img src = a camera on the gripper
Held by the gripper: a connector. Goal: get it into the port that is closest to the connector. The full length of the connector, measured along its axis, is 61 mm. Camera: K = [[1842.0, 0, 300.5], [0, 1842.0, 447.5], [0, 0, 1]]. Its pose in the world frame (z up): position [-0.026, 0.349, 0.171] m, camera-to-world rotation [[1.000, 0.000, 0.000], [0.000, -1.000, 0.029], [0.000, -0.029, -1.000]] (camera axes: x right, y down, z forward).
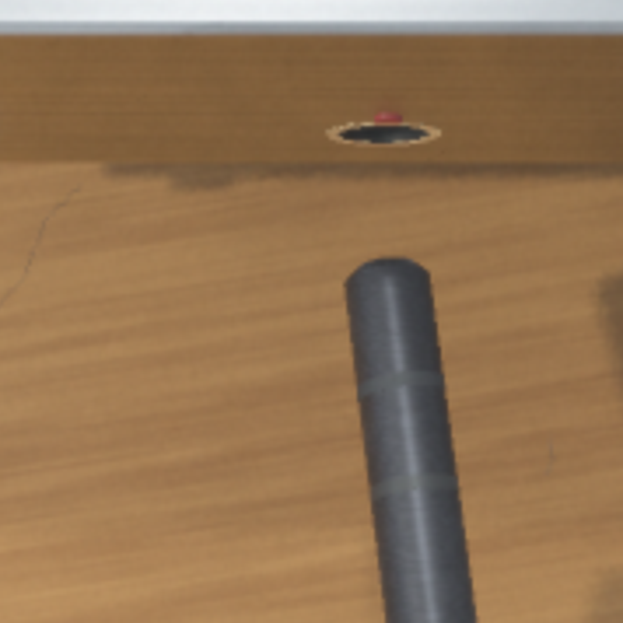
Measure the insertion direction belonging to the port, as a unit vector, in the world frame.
[0.00, 1.00, 0.00]
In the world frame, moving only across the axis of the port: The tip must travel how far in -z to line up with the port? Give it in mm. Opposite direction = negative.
+1.7
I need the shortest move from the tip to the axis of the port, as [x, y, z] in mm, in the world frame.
[0.0, 0.0, -1.7]
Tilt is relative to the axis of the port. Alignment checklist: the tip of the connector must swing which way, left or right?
right
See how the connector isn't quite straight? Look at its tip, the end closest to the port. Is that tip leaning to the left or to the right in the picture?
Left
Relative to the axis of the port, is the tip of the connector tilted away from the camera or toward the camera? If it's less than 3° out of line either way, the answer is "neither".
away
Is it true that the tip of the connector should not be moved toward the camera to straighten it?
No
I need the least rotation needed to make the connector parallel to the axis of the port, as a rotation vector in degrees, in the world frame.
[14, 0, -6]
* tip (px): (385, 268)
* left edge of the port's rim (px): (338, 134)
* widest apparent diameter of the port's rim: 91 px
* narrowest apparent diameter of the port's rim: 18 px
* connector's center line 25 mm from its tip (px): (429, 604)
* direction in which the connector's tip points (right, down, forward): [-0.11, -0.96, 0.26]
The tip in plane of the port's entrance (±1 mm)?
no
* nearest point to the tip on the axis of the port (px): (384, 271)
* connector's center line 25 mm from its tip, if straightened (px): (385, 611)
